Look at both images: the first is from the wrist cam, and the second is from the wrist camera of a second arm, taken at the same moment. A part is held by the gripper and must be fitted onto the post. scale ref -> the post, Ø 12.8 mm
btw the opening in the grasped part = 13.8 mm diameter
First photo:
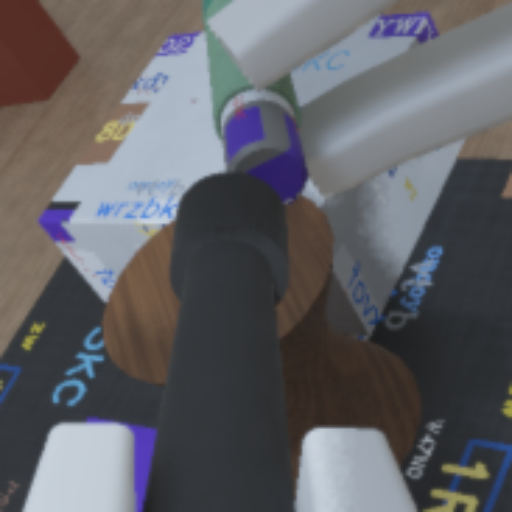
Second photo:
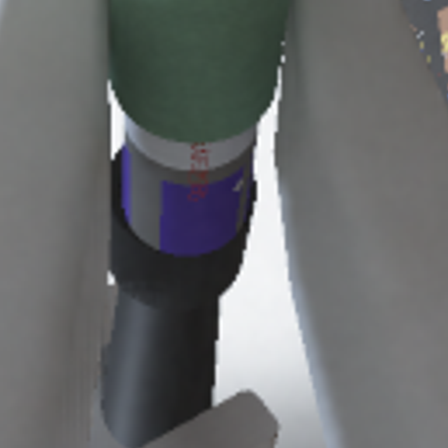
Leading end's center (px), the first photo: (231, 218)
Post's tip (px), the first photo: (267, 179)
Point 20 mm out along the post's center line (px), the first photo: (278, 246)
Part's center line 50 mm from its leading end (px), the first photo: (222, 446)
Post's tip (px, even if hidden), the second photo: (185, 206)
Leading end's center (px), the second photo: (181, 185)
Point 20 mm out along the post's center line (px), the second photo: (179, 297)
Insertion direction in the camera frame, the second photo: [0.00, -0.62, -0.78]
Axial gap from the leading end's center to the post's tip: 6 mm
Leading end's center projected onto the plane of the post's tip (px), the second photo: (183, 152)
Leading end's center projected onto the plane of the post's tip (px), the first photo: (229, 198)

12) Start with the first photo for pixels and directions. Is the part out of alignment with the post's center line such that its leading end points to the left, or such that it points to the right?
Right

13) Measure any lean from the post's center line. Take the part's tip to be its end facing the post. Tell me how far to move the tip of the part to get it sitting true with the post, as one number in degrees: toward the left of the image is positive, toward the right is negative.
4°

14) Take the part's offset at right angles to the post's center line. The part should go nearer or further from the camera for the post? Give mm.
Nearer, 3 mm.

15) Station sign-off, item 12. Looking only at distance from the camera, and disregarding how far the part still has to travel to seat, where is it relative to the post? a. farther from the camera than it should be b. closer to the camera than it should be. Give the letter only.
a

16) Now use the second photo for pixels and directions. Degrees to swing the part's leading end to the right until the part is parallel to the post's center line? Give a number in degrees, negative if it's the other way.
-1
